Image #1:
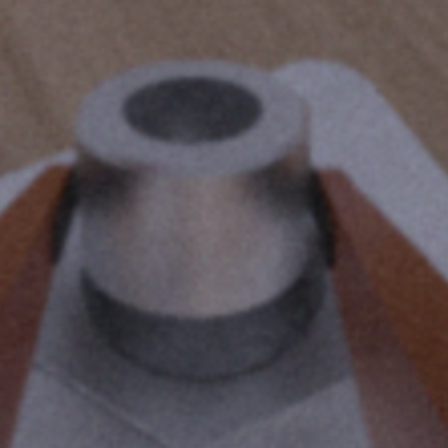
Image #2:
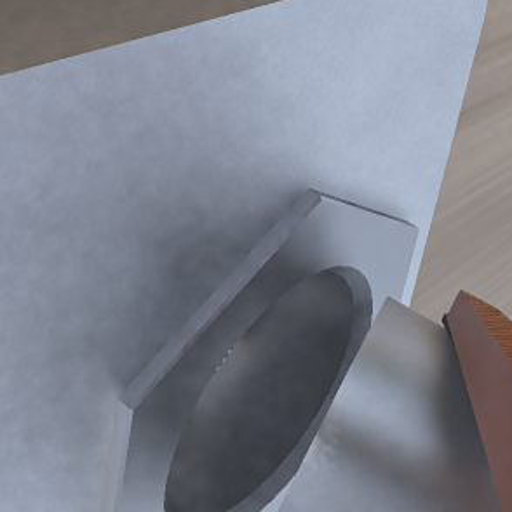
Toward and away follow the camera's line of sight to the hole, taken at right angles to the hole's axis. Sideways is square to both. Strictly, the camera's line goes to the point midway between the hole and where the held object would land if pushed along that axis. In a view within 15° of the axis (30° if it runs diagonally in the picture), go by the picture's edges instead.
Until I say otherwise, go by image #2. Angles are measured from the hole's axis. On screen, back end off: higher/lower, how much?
Higher, 7°
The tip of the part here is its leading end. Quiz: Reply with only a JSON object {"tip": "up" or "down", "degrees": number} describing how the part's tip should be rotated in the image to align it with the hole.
{"tip": "up", "degrees": 7}
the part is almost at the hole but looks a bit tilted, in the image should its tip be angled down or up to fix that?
its tip should be angled up.
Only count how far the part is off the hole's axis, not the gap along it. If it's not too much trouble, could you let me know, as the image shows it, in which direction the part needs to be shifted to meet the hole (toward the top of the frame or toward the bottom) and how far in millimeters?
Toward the bottom of the frame, 1.4 mm
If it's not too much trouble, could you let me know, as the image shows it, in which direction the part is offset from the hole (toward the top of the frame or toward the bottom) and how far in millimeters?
Toward the top of the frame, 1.4 mm
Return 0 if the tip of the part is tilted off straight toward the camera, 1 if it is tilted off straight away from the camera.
0
